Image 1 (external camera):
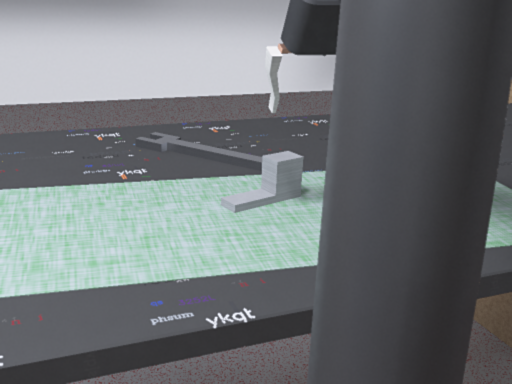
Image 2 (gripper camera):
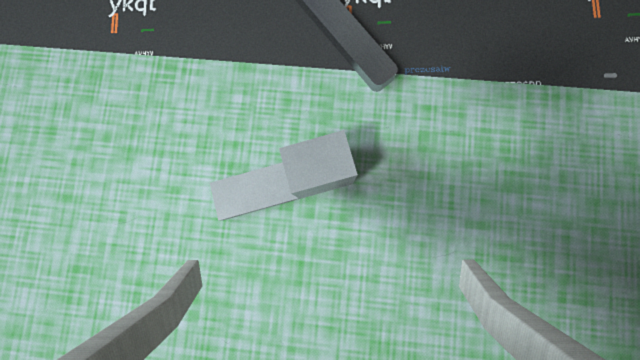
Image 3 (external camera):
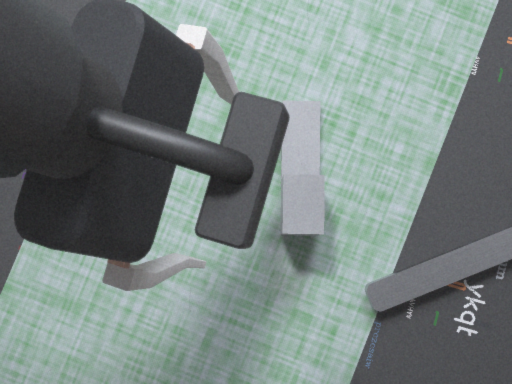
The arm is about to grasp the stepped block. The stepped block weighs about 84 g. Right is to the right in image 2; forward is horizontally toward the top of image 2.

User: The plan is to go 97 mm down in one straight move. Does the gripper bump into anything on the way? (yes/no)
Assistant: no
